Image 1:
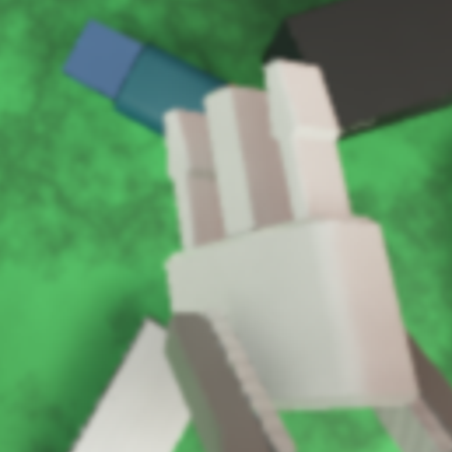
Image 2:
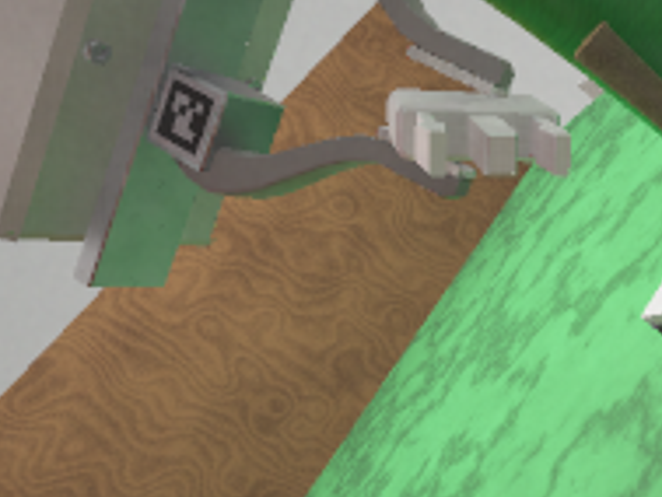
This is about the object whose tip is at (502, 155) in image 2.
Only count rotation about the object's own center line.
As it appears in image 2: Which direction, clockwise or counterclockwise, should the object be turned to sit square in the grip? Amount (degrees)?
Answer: clockwise, 20.5°
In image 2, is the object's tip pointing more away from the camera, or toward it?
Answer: toward
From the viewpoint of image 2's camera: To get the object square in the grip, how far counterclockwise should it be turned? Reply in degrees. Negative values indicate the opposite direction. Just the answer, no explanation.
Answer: -20.5
